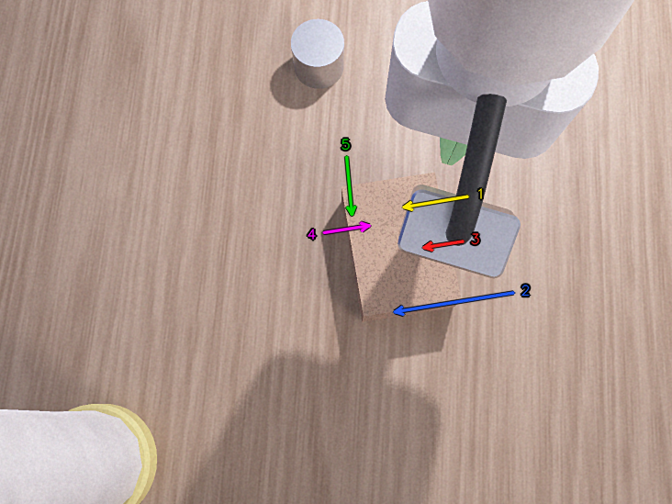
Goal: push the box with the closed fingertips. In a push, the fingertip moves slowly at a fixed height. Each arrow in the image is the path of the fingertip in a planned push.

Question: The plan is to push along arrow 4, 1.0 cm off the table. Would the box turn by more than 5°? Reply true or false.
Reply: true
